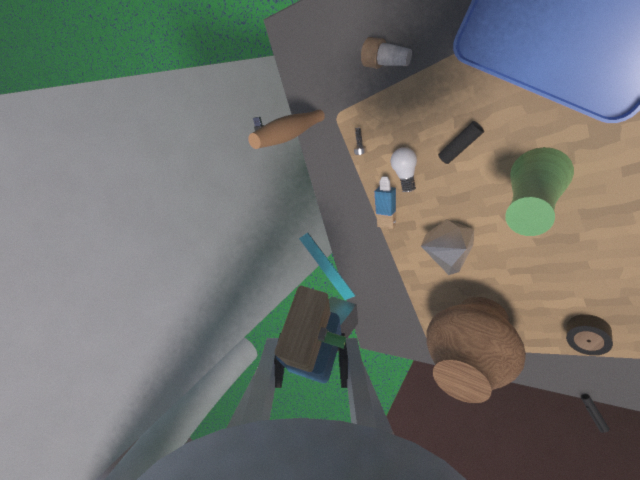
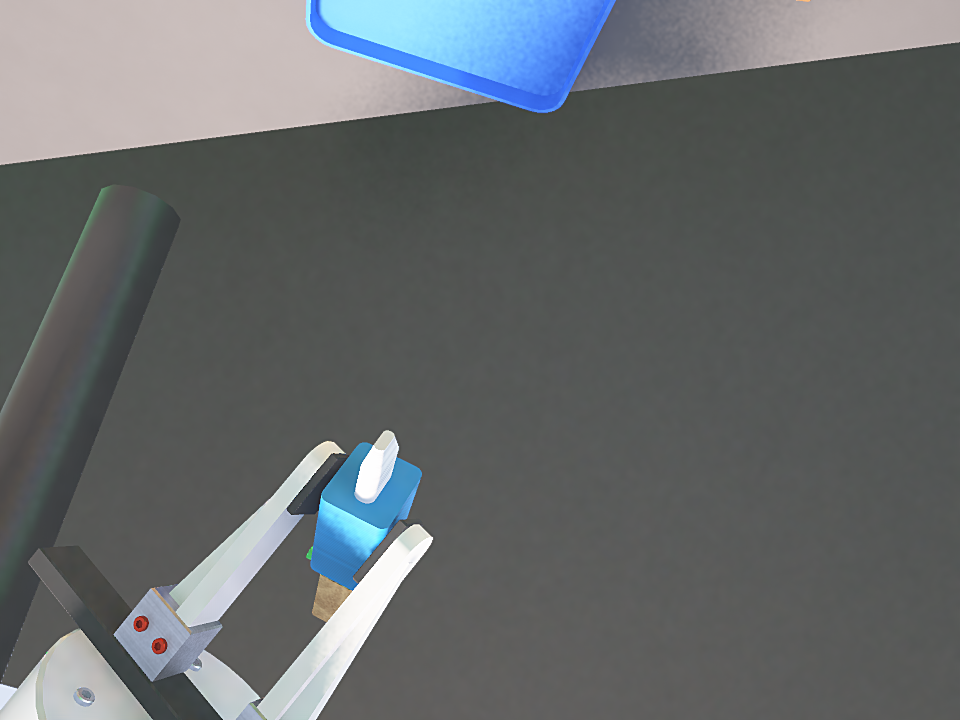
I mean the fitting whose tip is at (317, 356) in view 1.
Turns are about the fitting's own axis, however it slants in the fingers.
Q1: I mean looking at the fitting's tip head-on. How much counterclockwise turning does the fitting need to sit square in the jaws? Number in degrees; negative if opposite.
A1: -18

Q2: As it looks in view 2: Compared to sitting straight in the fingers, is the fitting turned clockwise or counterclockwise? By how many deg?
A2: counterclockwise, 18°

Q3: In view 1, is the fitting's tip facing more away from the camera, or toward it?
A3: away

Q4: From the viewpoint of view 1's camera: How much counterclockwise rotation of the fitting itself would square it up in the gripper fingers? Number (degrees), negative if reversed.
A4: 18
